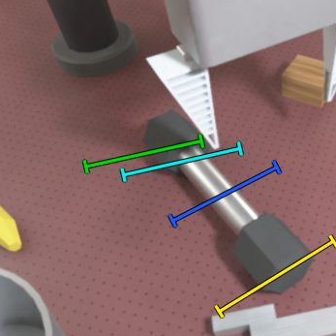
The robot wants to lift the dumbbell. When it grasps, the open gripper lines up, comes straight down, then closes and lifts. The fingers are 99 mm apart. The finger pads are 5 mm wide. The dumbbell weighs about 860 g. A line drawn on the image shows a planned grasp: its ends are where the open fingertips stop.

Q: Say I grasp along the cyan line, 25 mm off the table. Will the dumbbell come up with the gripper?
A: No
